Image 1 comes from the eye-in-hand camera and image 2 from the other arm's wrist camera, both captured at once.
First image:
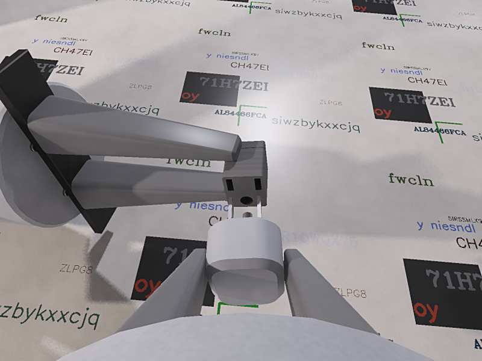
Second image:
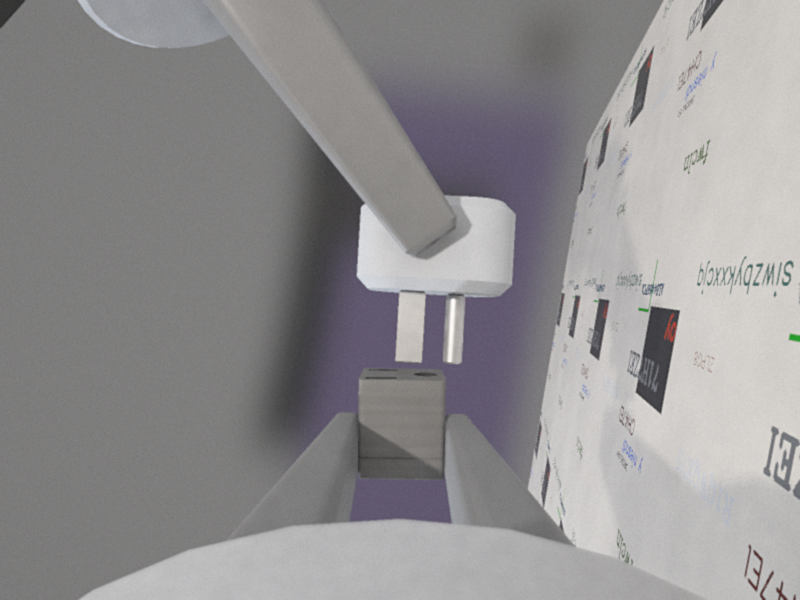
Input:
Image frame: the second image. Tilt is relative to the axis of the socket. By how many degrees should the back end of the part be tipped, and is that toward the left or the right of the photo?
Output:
3°, toward the left.

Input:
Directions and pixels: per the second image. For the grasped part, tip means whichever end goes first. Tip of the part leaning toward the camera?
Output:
Yes

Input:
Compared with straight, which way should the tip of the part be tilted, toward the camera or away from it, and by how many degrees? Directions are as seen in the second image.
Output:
Away from the camera, 3°

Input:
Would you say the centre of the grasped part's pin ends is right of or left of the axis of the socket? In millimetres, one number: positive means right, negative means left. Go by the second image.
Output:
6.6
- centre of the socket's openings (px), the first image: [245, 192]
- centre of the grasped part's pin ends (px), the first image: [246, 206]
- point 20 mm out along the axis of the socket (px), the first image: [242, 227]
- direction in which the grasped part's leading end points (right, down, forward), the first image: [0.01, -0.75, 0.66]
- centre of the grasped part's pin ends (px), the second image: [428, 362]
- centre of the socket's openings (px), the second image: [402, 374]
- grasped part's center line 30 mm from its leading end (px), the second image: [435, 244]
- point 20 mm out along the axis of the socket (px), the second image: [403, 295]
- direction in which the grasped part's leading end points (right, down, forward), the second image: [-0.06, 1.00, -0.02]
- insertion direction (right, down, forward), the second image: [-0.01, 1.00, 0.04]
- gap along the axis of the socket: 3.2 mm
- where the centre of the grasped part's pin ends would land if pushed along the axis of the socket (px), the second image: [428, 374]
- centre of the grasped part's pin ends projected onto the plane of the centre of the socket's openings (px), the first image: [246, 201]

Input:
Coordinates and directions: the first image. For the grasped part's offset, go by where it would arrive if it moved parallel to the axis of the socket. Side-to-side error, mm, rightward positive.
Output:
1.1 mm
